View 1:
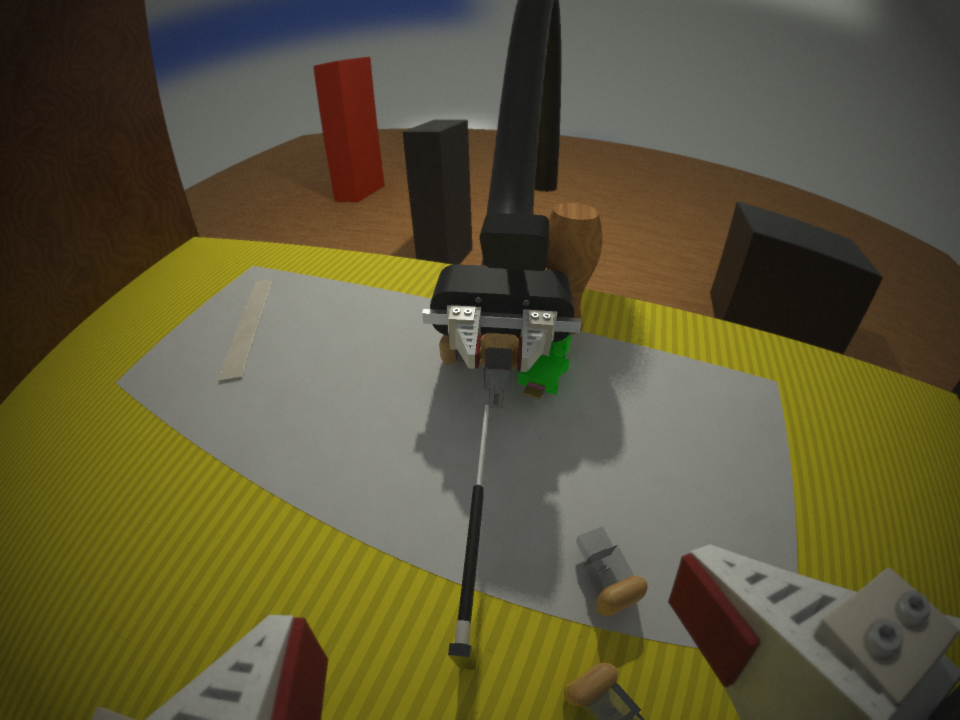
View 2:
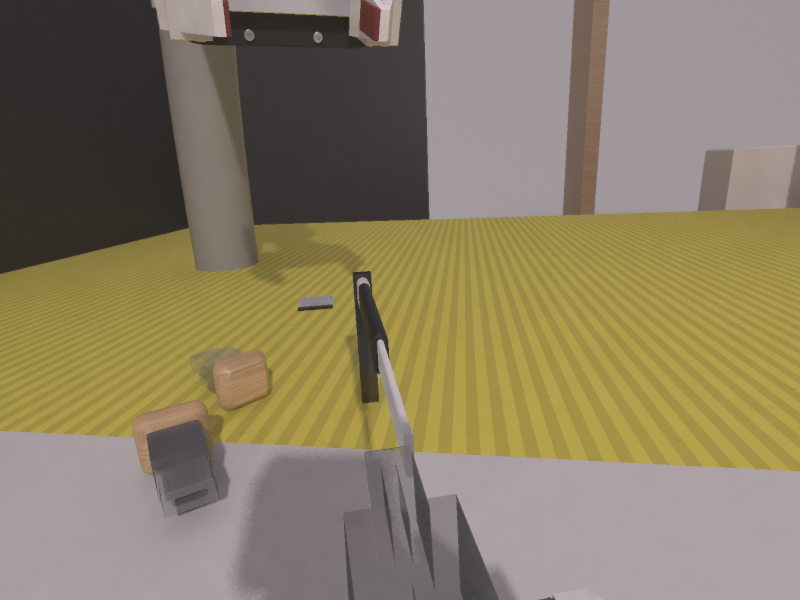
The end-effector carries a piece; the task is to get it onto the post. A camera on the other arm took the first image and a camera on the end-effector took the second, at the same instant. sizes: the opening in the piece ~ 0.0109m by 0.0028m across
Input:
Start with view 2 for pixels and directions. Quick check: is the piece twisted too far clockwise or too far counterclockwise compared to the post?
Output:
counterclockwise
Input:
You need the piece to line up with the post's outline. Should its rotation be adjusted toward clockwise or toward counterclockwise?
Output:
It should be adjusted toward clockwise.
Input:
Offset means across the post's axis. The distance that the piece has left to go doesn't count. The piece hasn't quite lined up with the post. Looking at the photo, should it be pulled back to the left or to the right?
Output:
It should be pulled back to the right.
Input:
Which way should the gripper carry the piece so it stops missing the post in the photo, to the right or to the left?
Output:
It should carry it to the right.
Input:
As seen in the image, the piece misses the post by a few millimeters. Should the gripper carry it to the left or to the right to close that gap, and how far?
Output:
To the right, 4.8 mm
